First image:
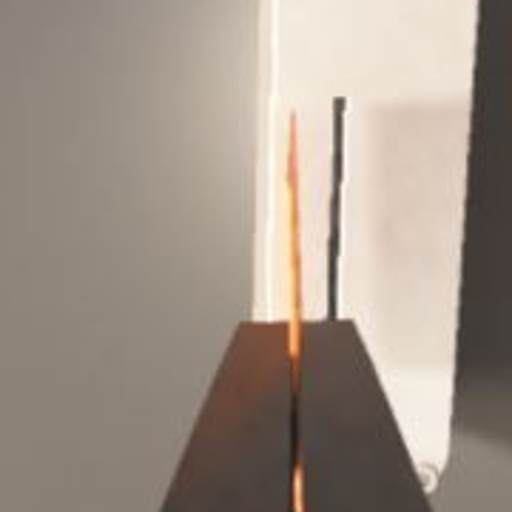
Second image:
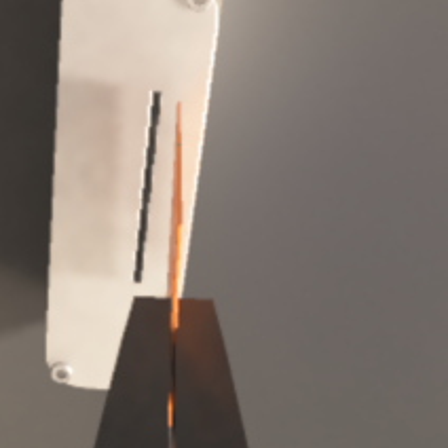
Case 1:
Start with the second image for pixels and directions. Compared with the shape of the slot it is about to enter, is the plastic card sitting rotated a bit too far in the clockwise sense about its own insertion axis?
No

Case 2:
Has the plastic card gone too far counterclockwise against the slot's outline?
Yes

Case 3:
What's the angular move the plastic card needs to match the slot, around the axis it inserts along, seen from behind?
3.6 degrees clockwise

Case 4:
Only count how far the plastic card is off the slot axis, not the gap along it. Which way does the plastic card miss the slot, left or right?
right

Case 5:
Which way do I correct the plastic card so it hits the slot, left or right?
left
